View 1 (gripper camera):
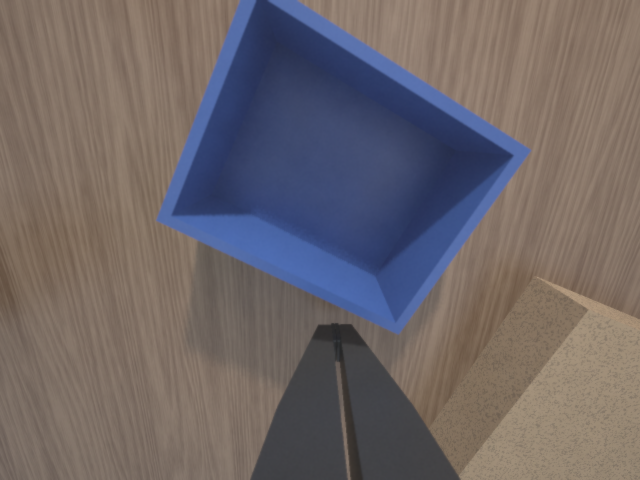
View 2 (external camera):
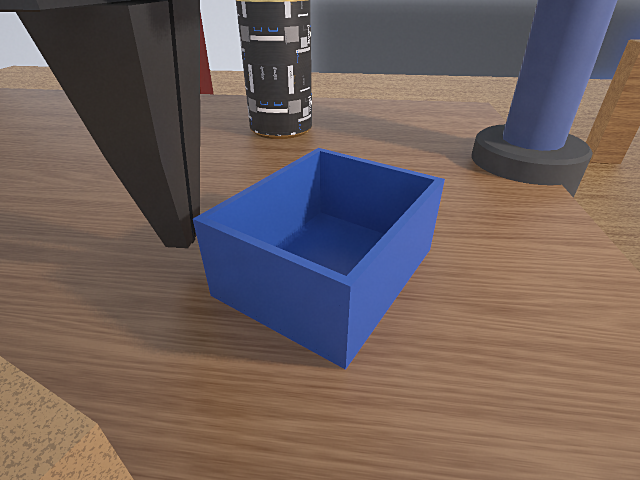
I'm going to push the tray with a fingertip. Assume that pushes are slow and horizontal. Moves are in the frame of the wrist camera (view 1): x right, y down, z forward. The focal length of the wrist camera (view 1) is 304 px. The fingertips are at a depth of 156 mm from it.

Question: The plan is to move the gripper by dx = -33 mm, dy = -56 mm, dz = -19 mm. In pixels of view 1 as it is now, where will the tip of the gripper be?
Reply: [262, 220]

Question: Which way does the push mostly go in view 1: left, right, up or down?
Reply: up

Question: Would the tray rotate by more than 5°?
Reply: Yes.
